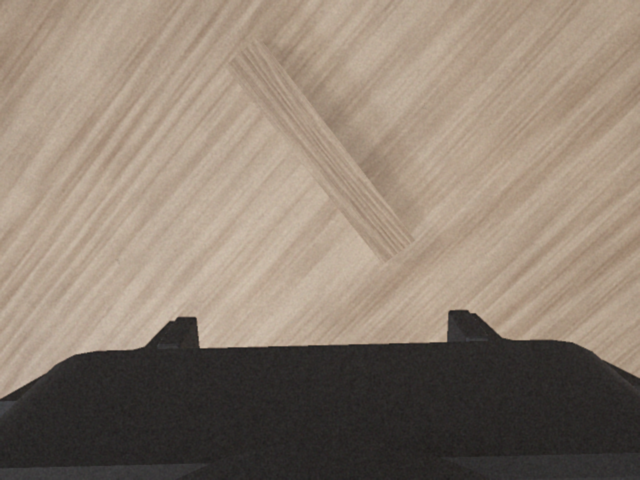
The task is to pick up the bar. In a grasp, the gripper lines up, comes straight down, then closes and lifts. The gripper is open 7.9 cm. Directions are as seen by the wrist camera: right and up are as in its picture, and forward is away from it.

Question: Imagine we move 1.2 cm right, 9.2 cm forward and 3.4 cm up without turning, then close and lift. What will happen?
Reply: It's held firmly, and lifts cleanly.
